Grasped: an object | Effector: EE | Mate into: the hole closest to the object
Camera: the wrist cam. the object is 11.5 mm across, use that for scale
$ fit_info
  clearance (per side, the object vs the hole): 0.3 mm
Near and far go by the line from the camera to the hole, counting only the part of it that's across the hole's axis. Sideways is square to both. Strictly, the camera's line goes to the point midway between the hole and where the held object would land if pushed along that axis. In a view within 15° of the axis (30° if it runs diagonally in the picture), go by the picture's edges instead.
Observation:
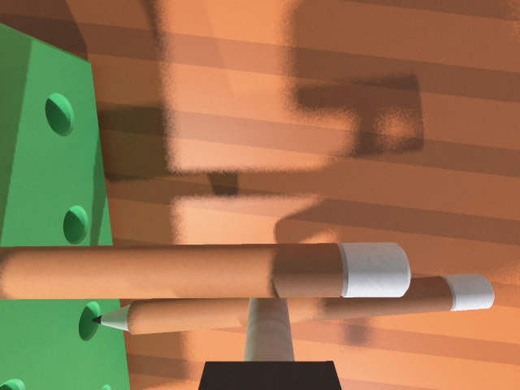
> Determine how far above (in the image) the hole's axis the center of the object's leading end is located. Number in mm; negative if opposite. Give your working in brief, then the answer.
Leading end at [93, 320], hole at [90, 320]
Gap along the axis ≈ 3.2 mm
Pushed straight in, it lands at [84, 320]
Its miss has a component of 0.4 px up in the image
Scale that way ≈ 3.03 px/mm
Offset = 0.4 / 3.03 = 0.1 mm
Answer: 0.1

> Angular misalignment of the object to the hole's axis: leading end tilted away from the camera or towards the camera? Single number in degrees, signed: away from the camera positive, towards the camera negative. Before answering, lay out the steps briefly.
If it were straight, the object would be seen about 61° from end-on
It's seen about 58° from end-on
Its back end leans 61 - 58 = 3° towards the camera, so its leading end points away from the camera
Answer: 3

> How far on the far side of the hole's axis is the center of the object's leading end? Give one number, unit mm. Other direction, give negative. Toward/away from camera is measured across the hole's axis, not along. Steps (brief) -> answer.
Leading end at [93, 320], hole at [90, 320]
Gap along the axis ≈ 3.2 mm
Pushed straight in, it lands at [84, 320]
Its miss has a component of 5.8 px towards the camera
Scale that way ≈ 1.54 px/mm
Offset = 5.8 / 1.54 = 3.8 mm
Answer: -3.8

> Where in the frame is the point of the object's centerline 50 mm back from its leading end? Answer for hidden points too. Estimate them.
[230, 309]

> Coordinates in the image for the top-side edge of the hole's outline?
[93, 303]

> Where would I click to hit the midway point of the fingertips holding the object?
[268, 301]

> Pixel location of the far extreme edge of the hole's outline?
[98, 320]

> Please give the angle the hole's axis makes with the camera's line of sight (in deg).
61°

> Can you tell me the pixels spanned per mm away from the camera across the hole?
1.5

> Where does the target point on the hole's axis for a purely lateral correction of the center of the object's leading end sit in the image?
[98, 320]
